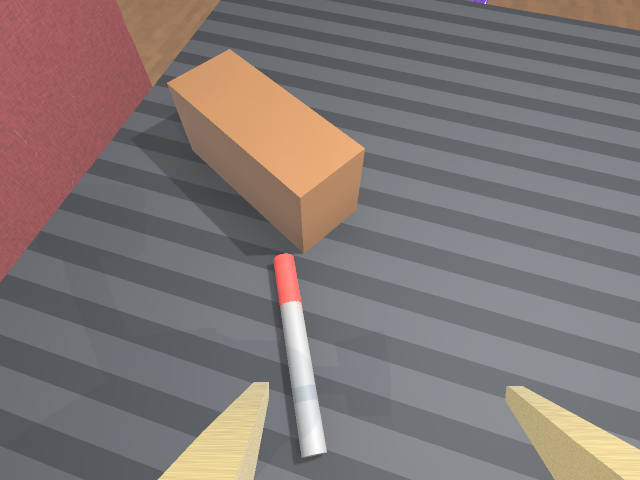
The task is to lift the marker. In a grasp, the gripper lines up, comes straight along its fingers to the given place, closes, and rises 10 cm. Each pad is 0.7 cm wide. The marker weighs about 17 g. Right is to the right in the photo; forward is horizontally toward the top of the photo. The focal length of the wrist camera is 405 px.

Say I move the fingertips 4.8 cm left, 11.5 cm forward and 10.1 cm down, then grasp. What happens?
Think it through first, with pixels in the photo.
Open fingertips: (228, 255) and (354, 257)
Their height above the table: 2.0 cm
Way in: clear.
Between the pads: nothing. They close 0.2 cm short of it.
Answer: The fingers miss it, and close on air.

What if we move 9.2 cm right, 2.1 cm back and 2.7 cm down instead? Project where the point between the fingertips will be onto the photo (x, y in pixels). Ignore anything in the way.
(591, 452)

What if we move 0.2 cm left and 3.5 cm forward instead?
(376, 307)

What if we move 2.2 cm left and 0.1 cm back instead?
(333, 393)

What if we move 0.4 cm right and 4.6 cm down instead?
(382, 407)
